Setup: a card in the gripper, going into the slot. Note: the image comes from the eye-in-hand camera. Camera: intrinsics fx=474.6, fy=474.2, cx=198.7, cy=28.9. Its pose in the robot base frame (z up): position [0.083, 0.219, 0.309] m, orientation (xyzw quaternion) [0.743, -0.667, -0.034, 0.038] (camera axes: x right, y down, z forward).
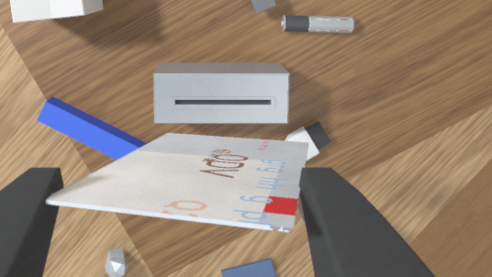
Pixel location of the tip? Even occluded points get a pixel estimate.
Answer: (235,138)

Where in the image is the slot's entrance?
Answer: (223,102)

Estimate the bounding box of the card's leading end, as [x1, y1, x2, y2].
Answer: [171, 133, 304, 144]

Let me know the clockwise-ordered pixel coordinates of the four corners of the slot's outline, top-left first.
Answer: (175,100), (270,100), (270,104), (175,104)

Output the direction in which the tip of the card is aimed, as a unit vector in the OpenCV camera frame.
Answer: [0.26, 0.04, 0.97]

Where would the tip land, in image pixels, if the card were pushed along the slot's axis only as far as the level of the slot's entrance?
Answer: (222,83)

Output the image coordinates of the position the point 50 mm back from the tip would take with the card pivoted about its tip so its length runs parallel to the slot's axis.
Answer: (249,199)

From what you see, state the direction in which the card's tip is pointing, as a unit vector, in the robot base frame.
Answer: [-0.11, -0.27, -0.96]

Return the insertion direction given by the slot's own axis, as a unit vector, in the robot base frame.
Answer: [0.00, 0.00, -1.00]

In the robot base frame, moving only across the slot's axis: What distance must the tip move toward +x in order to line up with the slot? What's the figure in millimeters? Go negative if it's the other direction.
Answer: -11.2

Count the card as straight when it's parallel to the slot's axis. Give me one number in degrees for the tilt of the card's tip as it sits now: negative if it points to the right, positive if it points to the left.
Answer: -15.0°

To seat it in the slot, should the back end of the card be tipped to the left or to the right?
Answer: right

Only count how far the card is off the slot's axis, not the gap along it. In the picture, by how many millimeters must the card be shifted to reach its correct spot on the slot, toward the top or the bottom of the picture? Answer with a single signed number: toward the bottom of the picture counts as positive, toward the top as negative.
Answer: +11.3 mm

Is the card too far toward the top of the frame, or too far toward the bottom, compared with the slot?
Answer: Too far toward the top

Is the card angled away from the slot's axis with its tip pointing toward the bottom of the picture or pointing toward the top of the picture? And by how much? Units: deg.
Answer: down, 8.0°

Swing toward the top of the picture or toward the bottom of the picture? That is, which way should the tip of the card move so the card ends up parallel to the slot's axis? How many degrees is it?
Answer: up, 8.0°

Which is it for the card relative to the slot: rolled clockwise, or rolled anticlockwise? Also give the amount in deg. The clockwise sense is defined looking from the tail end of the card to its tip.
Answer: 0.0°

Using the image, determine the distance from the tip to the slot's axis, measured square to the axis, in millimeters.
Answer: 11.3 mm
